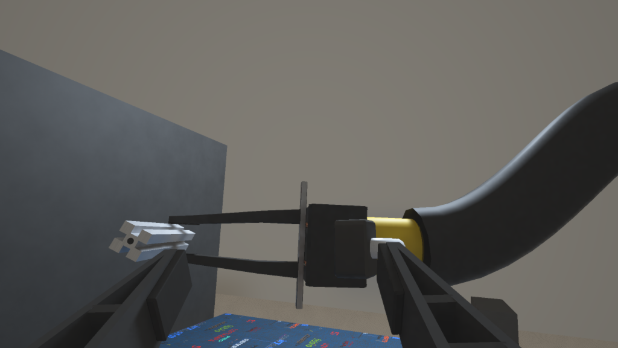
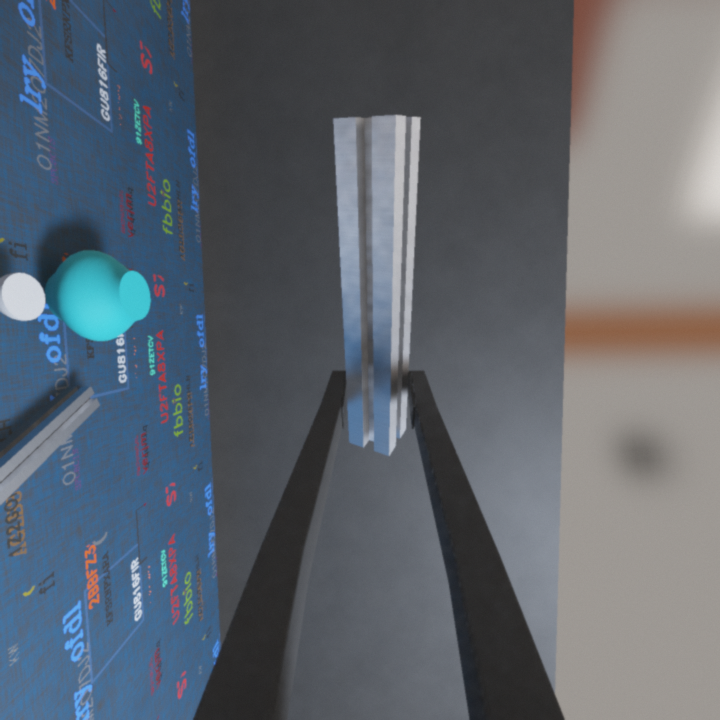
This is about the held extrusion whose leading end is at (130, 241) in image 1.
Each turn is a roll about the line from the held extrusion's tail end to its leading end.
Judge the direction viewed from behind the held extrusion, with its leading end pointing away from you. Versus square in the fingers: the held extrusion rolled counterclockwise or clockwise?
Counterclockwise
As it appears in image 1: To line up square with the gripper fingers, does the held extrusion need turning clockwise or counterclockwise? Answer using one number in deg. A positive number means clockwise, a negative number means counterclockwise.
-25
